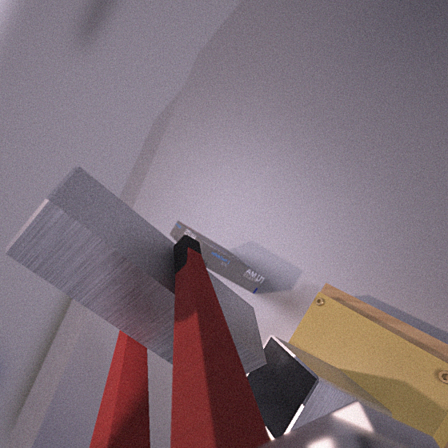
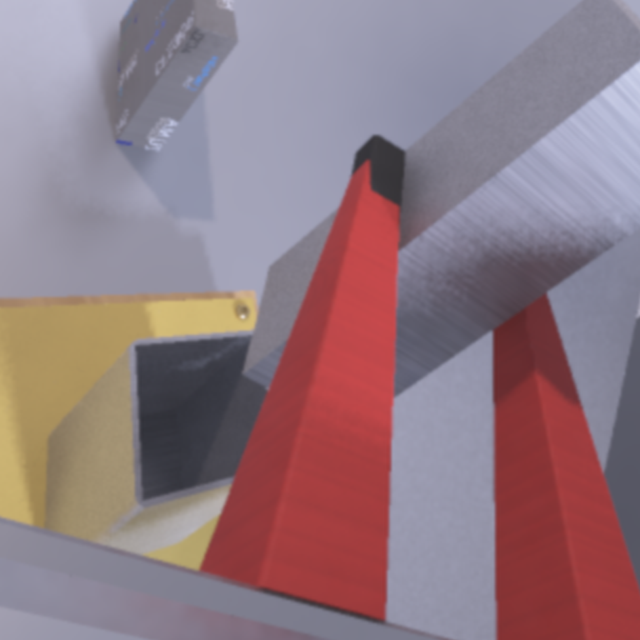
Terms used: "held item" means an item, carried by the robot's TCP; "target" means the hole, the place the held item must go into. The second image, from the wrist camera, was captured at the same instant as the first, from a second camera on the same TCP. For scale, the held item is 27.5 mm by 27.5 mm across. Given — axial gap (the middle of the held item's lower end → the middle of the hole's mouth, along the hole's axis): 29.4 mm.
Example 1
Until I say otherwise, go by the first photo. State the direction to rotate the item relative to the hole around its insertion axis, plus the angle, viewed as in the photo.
counterclockwise, 27°
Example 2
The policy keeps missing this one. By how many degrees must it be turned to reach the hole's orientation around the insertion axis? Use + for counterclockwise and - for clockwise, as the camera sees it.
27°
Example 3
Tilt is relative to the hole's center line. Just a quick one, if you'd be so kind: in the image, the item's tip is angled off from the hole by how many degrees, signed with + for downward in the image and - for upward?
+9°
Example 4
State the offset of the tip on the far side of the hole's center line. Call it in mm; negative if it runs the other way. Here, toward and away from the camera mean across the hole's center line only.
-3
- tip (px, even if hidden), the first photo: [235, 348]
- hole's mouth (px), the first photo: [274, 384]
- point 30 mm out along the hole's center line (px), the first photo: [225, 363]
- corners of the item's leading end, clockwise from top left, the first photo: [212, 337], [253, 312], [265, 363], [216, 388]
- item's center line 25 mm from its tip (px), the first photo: [195, 318]
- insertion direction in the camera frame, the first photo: [0.82, 0.49, 0.31]
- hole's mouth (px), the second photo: [208, 405]
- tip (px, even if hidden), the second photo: [303, 346]
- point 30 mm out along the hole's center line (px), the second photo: [274, 346]
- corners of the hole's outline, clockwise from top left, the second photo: [134, 344], [257, 334], [279, 464], [142, 500]
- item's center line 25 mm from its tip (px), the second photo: [381, 286]
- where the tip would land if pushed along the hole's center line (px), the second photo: [238, 401]
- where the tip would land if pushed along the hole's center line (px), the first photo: [283, 370]
